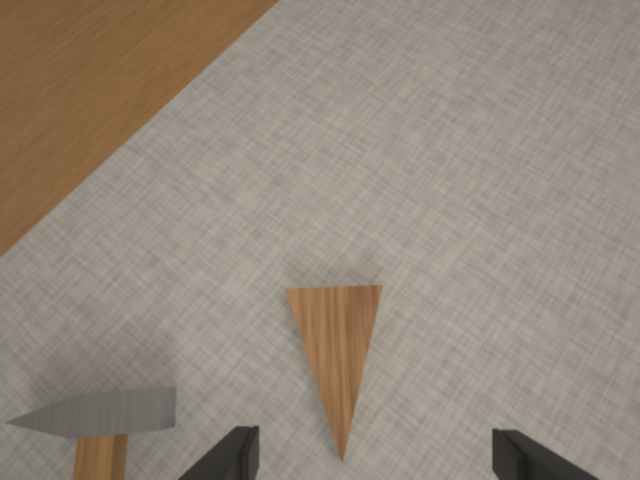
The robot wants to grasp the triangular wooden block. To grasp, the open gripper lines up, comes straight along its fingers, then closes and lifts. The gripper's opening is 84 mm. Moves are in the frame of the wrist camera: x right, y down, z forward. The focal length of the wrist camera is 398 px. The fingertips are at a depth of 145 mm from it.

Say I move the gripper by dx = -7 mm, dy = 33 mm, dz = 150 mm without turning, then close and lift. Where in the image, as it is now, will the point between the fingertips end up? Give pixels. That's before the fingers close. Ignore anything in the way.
(337, 387)

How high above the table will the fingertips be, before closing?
8 mm

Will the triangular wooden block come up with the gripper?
Yes.

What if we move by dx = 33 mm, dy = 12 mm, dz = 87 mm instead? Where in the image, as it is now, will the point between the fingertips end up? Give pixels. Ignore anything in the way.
(411, 389)

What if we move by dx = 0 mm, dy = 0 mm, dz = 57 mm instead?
(359, 388)

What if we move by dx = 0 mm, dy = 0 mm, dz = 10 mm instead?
(371, 433)

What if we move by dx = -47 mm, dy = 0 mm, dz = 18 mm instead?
(253, 424)

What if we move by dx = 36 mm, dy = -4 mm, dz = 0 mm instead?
(473, 436)

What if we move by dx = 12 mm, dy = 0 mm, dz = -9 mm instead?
(411, 460)
